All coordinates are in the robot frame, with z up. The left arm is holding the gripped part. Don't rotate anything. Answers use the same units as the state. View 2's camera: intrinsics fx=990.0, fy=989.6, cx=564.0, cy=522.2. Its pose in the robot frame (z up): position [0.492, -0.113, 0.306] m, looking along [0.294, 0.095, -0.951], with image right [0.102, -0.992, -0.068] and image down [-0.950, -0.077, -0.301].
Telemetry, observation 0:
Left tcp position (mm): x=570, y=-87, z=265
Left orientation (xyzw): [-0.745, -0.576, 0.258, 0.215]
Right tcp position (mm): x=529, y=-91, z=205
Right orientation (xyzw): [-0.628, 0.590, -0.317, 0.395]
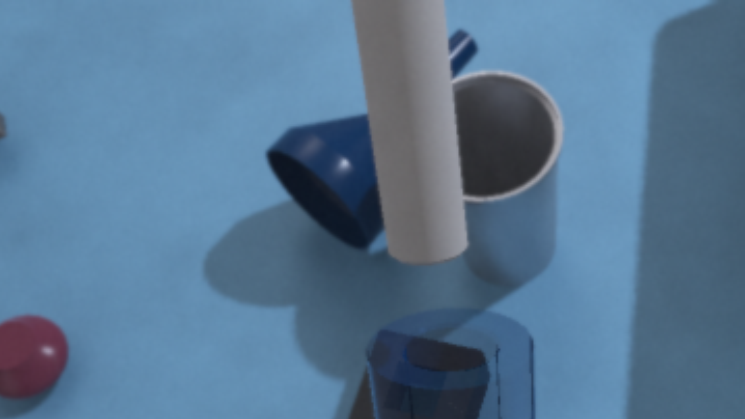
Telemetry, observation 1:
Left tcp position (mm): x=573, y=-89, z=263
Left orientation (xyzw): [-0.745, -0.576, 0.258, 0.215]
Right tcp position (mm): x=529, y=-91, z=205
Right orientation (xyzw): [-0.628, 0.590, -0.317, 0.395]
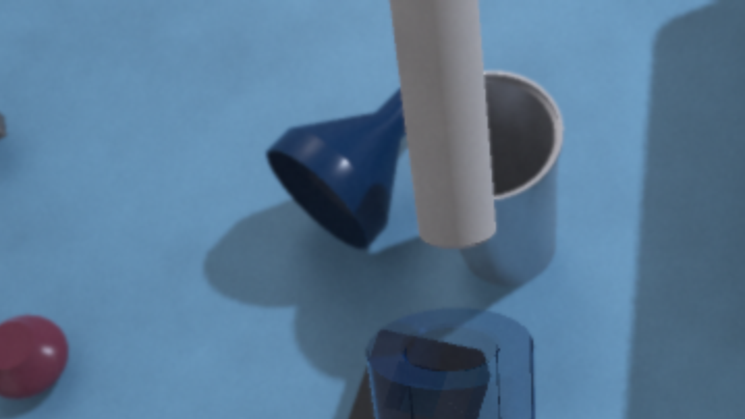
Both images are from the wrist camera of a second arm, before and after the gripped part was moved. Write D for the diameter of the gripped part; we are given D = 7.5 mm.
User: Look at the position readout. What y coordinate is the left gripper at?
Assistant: -89 mm
